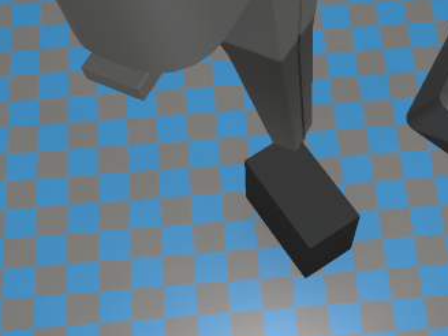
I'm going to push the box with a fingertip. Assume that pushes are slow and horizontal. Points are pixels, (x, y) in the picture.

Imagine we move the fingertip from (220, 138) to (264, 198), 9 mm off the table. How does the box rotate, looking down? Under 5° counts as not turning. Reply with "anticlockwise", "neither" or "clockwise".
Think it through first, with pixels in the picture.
In the picture, it goes mostly down.
The center of mass is at (299, 205). Projected to the push's height, it's at (298, 217).
The push's line passes left of the center of mass.
Pushing down, left of the center of mass, turns it counterclockwise.
Answer: anticlockwise
